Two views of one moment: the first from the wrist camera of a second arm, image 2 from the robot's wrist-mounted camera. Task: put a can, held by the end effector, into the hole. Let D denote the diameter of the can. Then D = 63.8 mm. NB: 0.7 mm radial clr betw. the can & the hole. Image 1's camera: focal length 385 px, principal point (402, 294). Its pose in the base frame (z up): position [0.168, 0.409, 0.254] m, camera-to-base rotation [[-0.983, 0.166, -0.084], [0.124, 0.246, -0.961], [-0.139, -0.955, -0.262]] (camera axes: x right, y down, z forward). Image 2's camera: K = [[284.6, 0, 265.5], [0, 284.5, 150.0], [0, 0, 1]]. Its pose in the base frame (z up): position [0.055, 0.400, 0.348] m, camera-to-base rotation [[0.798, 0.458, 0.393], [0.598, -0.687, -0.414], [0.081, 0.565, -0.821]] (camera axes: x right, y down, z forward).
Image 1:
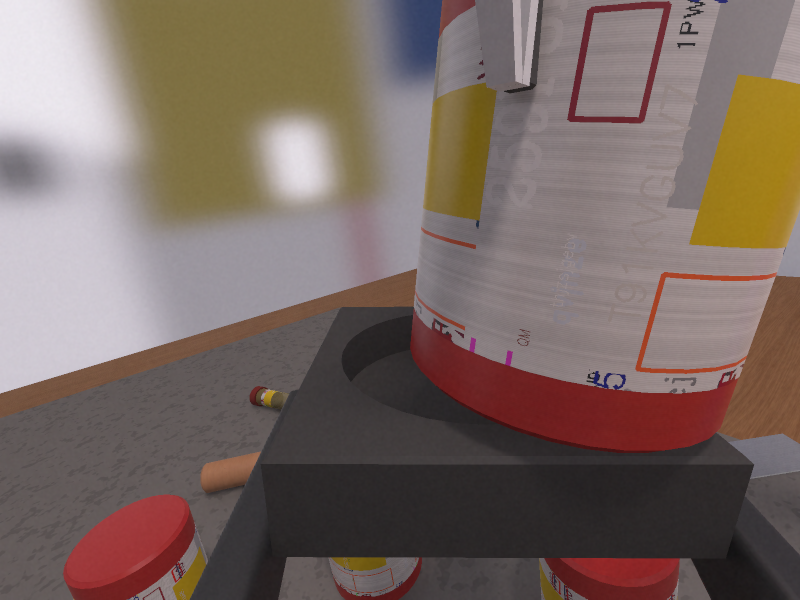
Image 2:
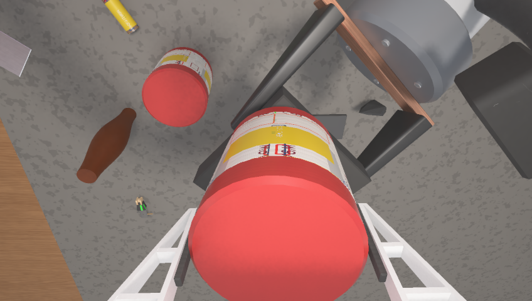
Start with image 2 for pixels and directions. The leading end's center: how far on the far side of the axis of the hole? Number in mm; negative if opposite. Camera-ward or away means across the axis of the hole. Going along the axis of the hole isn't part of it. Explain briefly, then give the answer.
Image 2: leading end at (280, 156), hole at (282, 184)
Image 1: leading end at (546, 365), hole at (462, 351)
Let g be the gap along the axis, d the offset away from image 2's camera, and s the offset to the right in image 2
s ≈ 0.5 mm
In image 2 it looks -16.6 mm out along the axis: 0.58 g + 0.82 d = -16.6
In image 1 it looks -1.9 mm out along the axis: 0.91 g + 0.21 d - 0.36 s = -1.9
Solving: g = 3.3 mm, d = -22.6 mm
So: -22.6
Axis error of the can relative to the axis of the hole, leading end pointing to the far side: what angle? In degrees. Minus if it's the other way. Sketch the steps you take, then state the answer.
If it were straight, the can would be seen about 30° from end-on
It's seen about 26° from end-on
Its rear end leans 30 - 26 = 4° to the near side, so its leading end points to the far side
So: 4
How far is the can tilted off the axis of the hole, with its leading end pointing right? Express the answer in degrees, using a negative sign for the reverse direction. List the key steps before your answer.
Leading end at (280, 156)
50 mm back along its center line: (278, 207)
If it were straight, that would be at (285, 212)
The difference has a component of 6.5 px left
At about 2.25 px/mm, that's 6.5 / 2.25 = 2.9 mm
Its rear end leans asin(2.9 / 50) = 3° that way, so its leading end points right
So: 3
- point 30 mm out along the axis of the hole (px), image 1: (467, 241)
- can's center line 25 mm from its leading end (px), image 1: (568, 259)
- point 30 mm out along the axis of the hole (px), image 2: (284, 215)
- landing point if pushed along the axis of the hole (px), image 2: (280, 154)
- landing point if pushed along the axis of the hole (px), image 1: (545, 378)
